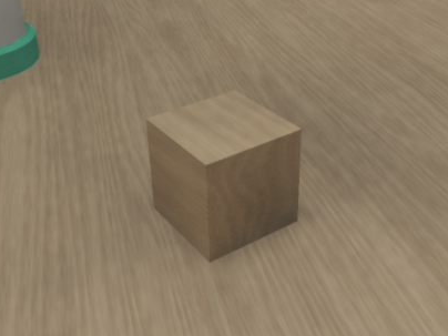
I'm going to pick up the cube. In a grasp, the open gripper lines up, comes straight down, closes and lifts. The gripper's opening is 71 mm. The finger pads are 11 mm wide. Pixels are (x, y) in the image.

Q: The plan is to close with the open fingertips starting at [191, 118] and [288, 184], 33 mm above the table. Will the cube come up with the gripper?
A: Yes
